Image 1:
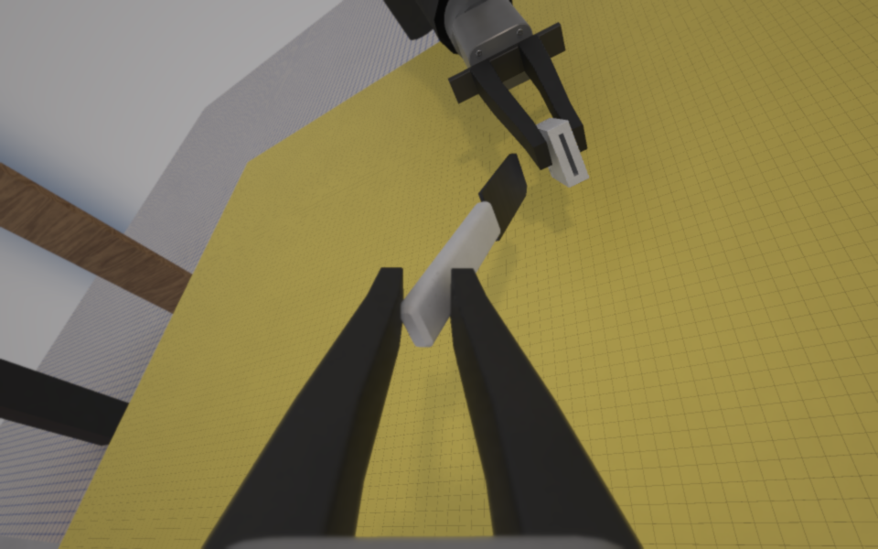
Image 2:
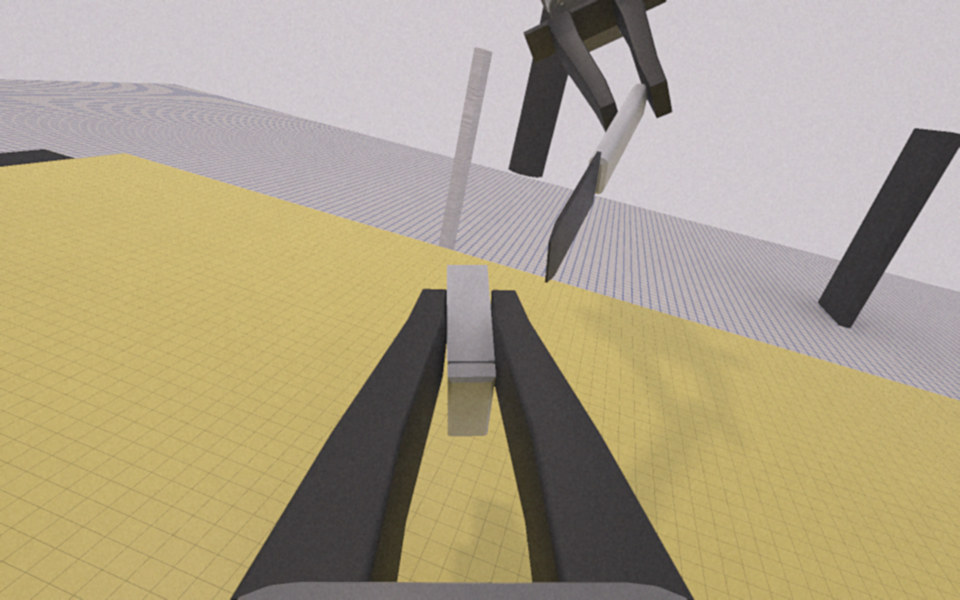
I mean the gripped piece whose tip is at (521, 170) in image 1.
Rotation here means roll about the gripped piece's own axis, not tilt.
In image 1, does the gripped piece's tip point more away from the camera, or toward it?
Away

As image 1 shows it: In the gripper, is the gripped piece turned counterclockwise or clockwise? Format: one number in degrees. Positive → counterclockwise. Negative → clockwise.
26
